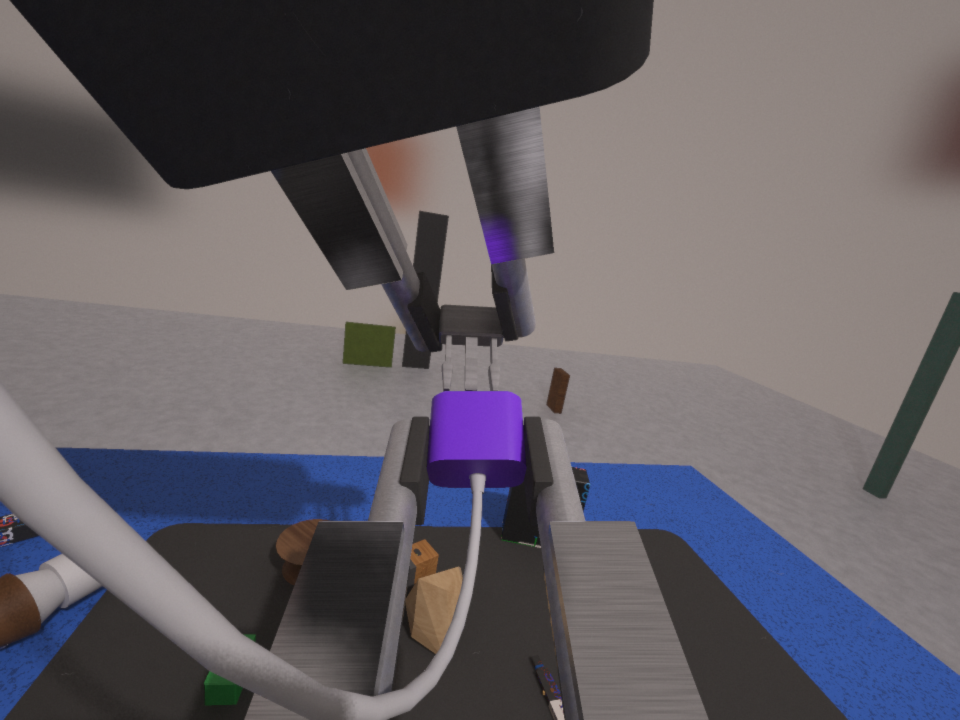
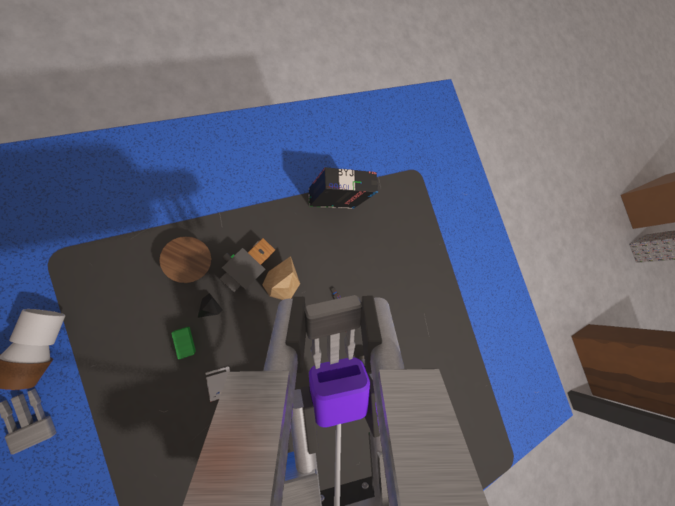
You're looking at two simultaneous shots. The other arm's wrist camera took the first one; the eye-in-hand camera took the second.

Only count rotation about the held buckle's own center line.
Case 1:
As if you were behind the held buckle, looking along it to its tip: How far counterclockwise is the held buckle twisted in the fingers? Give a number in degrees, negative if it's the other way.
18
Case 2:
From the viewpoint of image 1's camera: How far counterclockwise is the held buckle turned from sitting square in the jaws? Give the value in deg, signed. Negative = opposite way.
-18
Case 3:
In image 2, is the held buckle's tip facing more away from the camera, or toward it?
Away
